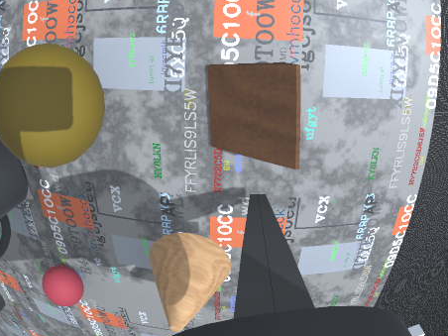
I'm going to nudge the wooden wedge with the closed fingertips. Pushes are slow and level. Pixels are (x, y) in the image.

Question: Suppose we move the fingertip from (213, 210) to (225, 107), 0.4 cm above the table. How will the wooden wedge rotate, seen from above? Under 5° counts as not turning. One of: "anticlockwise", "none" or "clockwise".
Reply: clockwise

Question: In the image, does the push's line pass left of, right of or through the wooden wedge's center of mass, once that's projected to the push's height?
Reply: Left of it

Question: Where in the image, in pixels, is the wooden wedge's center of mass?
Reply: (260, 109)

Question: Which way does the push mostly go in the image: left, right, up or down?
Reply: up
